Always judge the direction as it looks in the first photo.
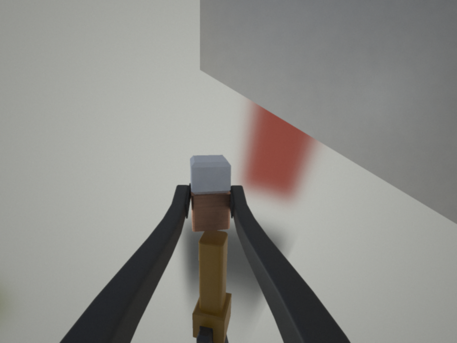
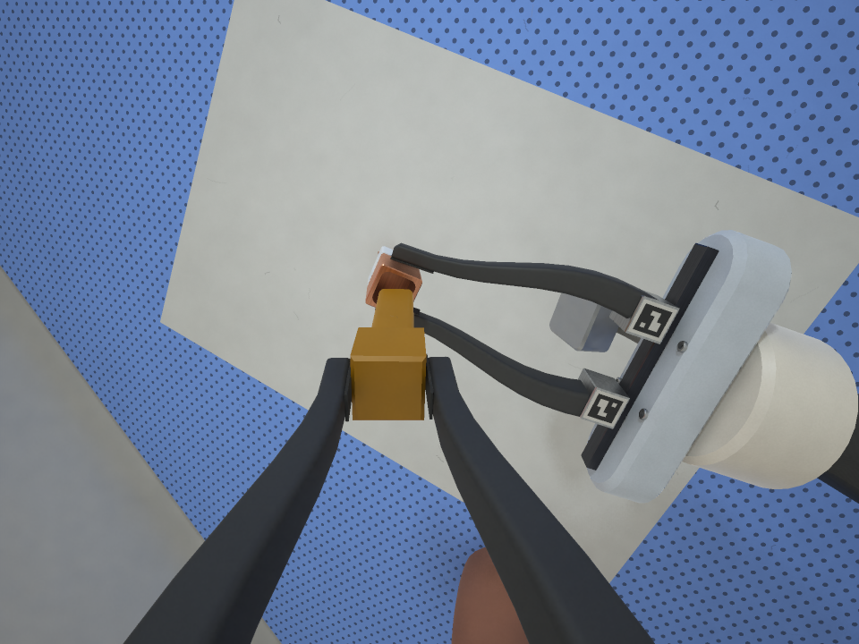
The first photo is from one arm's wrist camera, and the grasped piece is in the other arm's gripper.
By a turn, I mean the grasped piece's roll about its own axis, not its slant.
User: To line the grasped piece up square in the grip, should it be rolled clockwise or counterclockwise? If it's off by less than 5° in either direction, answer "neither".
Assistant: neither

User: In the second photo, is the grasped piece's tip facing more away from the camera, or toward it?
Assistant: Away

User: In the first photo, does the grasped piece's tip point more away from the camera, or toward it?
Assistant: Toward
